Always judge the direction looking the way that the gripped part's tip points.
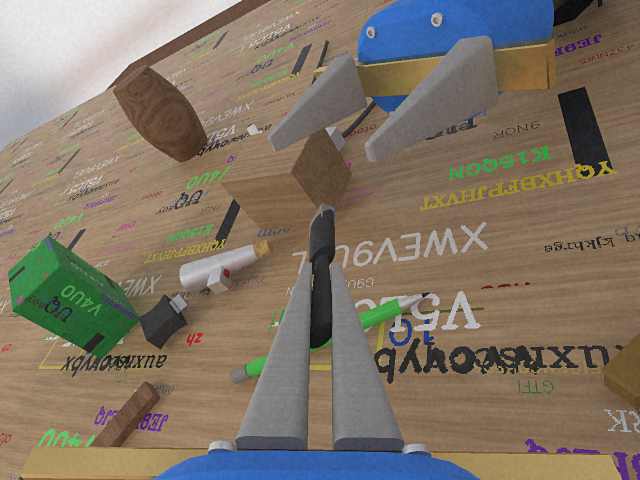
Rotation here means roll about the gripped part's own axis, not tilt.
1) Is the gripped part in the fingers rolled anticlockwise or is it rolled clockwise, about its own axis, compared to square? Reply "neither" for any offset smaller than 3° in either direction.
clockwise

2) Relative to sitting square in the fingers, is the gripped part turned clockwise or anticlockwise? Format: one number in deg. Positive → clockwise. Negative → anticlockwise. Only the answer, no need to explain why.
25
